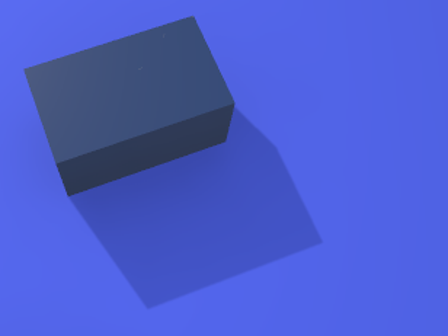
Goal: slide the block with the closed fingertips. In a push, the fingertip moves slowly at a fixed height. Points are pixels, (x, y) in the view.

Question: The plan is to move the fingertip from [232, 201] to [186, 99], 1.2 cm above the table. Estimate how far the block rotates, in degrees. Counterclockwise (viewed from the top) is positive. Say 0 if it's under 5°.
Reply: 28

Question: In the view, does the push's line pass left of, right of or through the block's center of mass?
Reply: Right of it
